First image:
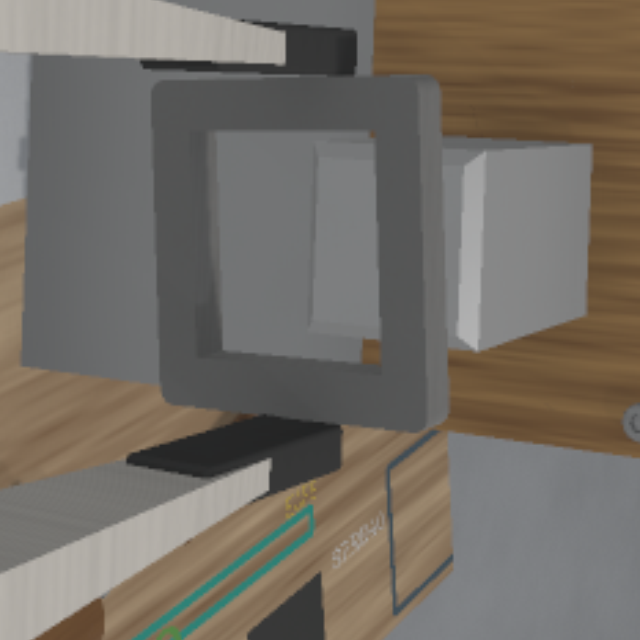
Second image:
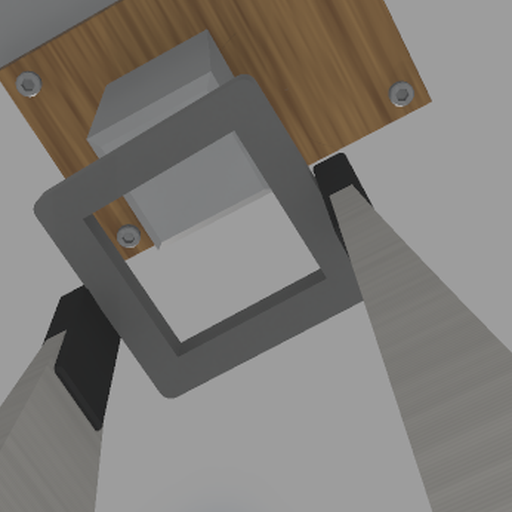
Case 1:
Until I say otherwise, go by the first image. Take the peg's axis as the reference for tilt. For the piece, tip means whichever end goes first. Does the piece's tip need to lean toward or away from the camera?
It needs to lean away from the camera.
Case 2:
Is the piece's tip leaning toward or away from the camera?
It's leaning toward the camera.
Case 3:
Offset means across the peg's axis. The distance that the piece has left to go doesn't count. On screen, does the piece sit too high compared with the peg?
Yes
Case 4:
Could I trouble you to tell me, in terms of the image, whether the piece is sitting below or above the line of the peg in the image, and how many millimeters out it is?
Above, 1.6 mm
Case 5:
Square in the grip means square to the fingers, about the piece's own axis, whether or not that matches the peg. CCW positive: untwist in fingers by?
-3°
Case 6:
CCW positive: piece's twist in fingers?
+3°
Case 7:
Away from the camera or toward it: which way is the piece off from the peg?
toward
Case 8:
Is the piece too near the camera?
Yes
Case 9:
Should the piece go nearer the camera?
No
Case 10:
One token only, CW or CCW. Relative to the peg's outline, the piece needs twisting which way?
CW
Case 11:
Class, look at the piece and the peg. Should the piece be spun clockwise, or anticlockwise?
clockwise
